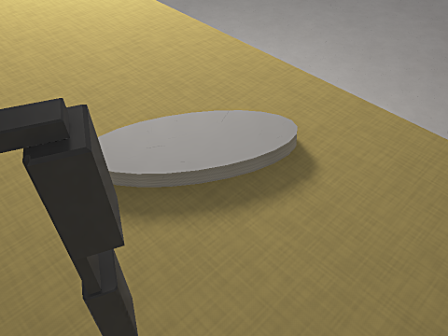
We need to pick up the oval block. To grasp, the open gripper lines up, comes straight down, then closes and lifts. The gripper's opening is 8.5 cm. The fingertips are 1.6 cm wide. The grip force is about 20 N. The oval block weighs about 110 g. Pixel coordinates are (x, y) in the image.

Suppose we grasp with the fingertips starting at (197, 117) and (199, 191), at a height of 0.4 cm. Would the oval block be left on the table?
No.
